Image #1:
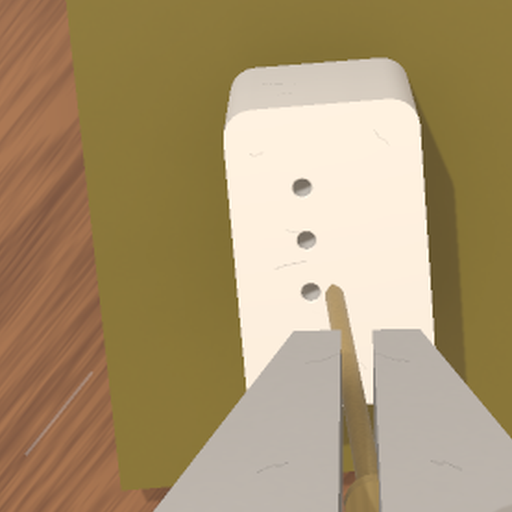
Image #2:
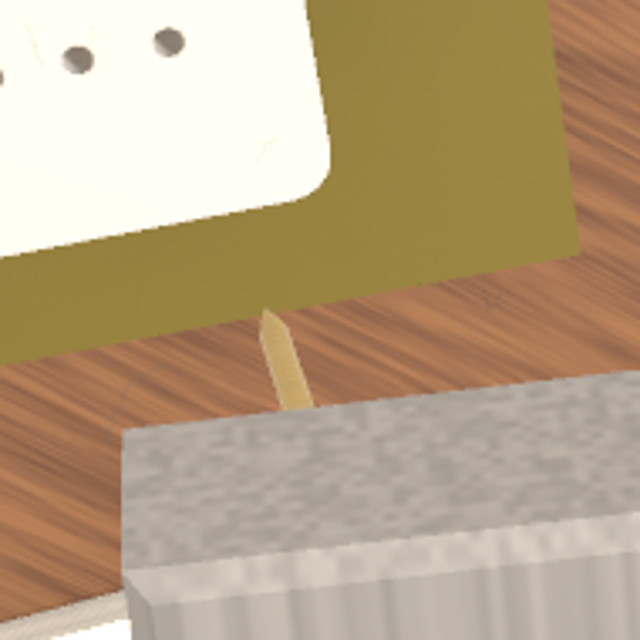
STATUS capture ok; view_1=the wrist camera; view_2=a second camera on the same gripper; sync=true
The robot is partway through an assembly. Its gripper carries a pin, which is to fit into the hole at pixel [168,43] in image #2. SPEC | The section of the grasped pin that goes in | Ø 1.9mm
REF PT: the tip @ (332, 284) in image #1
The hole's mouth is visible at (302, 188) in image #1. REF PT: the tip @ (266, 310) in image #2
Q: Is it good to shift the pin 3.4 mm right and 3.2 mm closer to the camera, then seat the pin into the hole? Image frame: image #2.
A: Not yet. That move goes the wrong way. Tilt the pin's back end 4° left and 3° closer to the camera, pivoting on its tip. Move the pin 3.4 mm left and 3.2 mm closer to the camera. Then guide it straight in.
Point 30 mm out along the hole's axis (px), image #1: (303, 290)
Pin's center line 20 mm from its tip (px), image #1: (348, 368)
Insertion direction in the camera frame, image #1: [-0.03, -0.18, 0.98]
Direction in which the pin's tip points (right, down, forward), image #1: [-0.07, -0.11, 0.99]
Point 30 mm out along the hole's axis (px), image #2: (198, 228)
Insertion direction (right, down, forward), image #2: [-0.06, -0.38, 0.92]
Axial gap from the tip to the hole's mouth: 36.6 mm
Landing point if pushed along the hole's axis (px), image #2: (217, 72)
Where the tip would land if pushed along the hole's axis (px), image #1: (325, 161)
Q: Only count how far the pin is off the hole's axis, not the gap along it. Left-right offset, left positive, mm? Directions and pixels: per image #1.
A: -3.1 mm
